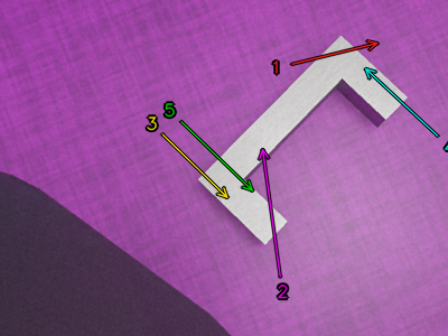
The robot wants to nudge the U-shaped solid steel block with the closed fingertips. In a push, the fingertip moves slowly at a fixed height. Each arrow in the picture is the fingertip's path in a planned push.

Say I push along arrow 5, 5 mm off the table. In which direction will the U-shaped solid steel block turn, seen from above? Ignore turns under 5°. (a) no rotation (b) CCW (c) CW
b
